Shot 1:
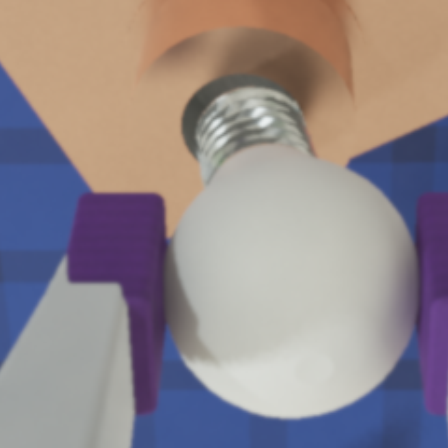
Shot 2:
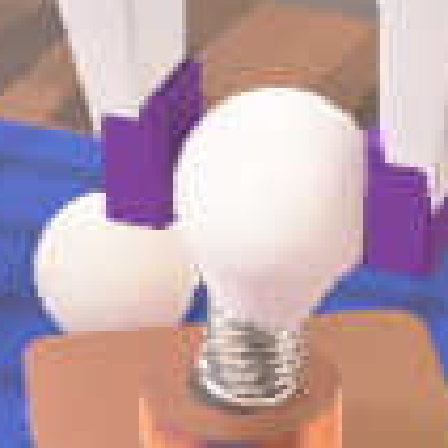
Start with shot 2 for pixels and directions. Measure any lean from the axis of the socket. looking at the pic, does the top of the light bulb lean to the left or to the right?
right
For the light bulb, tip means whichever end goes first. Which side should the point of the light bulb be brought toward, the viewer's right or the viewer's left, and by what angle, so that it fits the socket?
The viewer's right, 8.9°
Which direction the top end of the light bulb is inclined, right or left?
It is inclined to the right.
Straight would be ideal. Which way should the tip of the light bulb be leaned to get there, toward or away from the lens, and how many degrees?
Toward the lens, 3.5°
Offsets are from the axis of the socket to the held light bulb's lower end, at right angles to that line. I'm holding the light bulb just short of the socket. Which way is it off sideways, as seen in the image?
Right.
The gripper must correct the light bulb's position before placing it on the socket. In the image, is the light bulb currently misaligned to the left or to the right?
To the right
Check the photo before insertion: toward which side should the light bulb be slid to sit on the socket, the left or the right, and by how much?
The left, 1 mm
